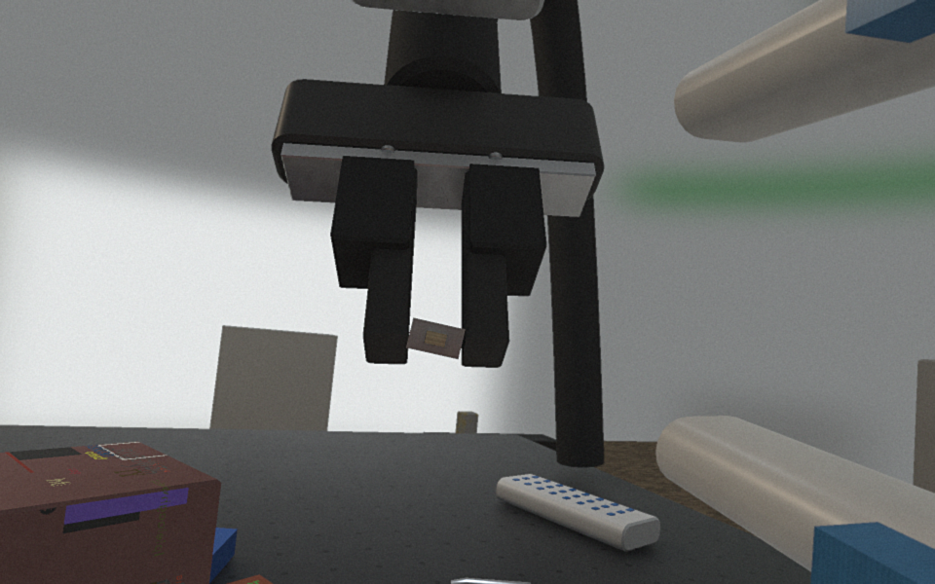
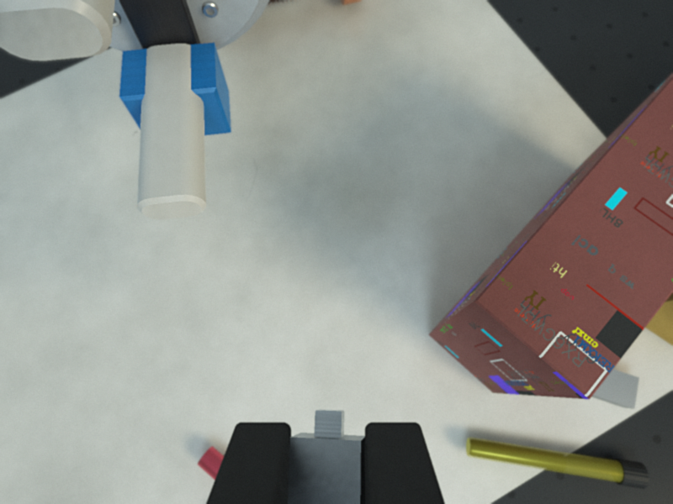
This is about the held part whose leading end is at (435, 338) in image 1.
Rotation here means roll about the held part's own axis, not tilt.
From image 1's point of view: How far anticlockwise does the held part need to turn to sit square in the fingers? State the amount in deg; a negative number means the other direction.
10

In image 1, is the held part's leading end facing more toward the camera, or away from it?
Toward
